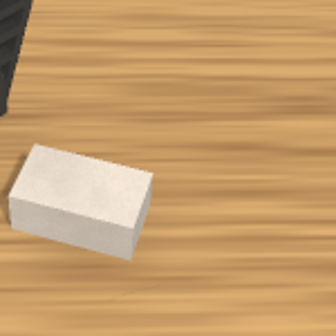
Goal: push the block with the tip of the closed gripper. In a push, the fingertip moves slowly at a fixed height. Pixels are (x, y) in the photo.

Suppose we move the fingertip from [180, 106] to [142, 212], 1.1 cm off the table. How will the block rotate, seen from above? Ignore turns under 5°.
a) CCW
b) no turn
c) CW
c
